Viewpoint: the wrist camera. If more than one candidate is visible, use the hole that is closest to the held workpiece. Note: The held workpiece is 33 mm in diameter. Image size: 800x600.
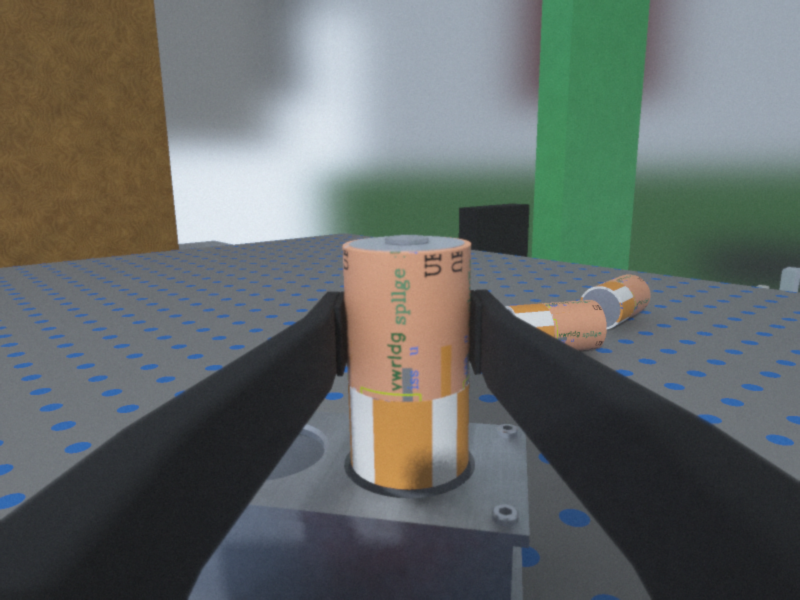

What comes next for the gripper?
It's lined up and straight, so push it straight in.
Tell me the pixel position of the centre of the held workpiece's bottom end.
(409, 458)
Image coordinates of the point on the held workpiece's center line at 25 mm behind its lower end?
(408, 374)
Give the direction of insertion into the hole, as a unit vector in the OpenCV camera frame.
[0.01, 0.97, 0.23]
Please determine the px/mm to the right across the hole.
3.5
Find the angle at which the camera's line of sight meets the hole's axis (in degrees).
61
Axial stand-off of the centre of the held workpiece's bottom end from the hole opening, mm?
1 mm
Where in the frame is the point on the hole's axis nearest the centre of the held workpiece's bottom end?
(409, 457)
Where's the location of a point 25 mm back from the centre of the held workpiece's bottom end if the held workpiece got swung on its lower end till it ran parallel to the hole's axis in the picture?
(408, 374)
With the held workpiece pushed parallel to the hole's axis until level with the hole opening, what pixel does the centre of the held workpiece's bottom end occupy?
(409, 461)
